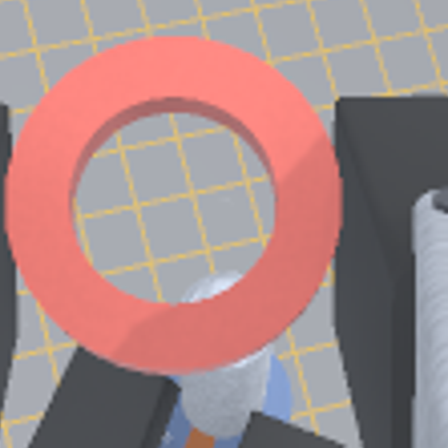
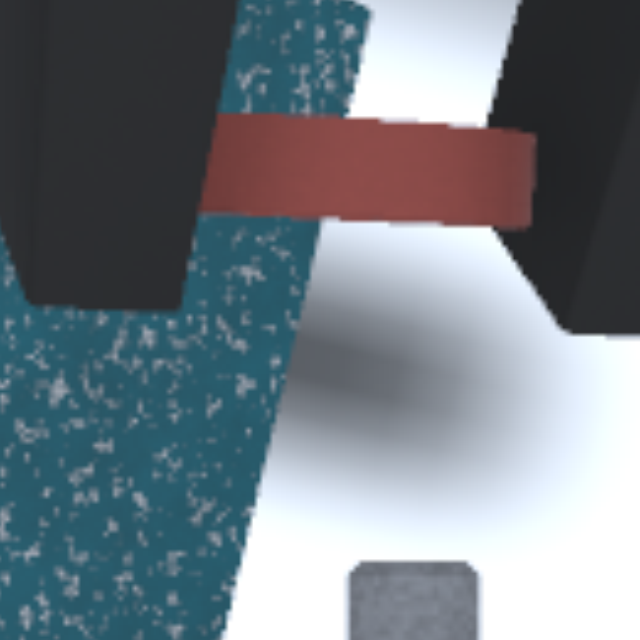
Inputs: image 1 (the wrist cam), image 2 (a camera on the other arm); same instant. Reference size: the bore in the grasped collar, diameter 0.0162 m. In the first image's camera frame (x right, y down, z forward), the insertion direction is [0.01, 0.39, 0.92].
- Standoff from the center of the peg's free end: 22.7 mm

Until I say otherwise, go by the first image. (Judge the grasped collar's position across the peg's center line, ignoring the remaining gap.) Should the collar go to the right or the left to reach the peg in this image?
The right

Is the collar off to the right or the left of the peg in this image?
The left
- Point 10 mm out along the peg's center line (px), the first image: [228, 287]
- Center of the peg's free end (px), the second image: [413, 560]
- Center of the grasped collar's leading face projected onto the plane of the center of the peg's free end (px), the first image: [177, 286]

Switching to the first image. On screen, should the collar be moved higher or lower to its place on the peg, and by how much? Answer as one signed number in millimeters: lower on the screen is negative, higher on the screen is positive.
-2.9 mm

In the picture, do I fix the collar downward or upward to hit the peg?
Fix it downward in the picture.

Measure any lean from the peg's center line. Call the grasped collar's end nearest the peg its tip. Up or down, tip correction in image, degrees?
Down 8°

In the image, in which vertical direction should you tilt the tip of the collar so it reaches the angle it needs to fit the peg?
Down
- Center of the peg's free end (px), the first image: [226, 316]
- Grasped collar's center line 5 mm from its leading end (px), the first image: [173, 201]
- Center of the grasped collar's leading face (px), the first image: [174, 211]
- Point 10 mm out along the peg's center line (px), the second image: [413, 409]
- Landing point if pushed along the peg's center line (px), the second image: [335, 560]
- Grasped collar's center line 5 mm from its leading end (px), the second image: [338, 141]
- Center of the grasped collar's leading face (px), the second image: [335, 219]
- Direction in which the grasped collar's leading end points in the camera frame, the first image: [0.01, 0.25, 0.97]

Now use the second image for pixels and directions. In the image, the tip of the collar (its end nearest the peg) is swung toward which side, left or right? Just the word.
left
